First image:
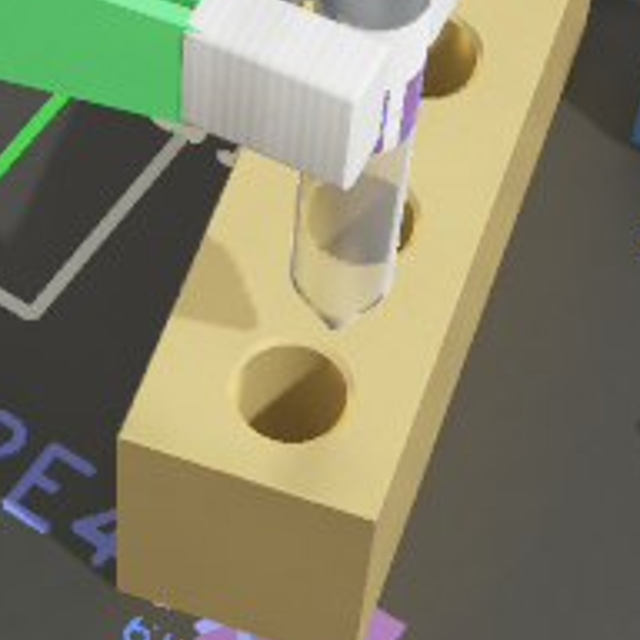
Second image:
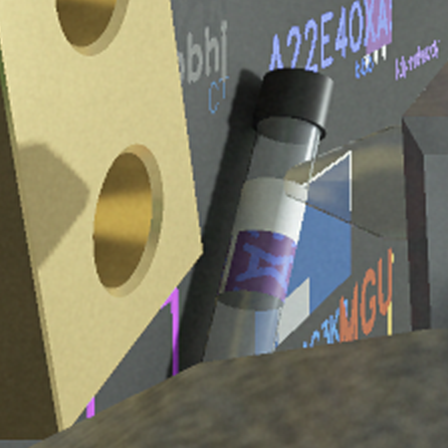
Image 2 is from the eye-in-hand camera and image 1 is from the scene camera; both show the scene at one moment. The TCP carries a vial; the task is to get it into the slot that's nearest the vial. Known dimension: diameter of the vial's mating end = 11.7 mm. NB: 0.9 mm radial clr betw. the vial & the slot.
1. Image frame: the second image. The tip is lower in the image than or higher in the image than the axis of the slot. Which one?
higher
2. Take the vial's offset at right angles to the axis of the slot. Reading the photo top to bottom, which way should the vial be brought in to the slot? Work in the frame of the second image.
Toward the bottom
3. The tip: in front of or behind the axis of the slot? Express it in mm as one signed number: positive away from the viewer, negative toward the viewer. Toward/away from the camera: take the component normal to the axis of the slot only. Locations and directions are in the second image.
2.2
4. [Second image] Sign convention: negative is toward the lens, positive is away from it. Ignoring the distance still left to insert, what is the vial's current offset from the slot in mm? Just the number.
2.2
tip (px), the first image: (335,319)
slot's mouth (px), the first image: (291,389)
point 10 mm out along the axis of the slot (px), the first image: (295,347)
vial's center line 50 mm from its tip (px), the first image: (366,65)
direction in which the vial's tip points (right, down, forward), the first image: [-0.04, 0.54, 0.84]
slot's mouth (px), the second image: (129,219)
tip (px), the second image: (289,182)
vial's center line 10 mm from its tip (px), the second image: (384,182)
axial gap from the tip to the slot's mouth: 15.1 mm
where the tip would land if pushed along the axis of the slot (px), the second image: (144,182)
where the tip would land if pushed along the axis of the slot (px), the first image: (327,384)
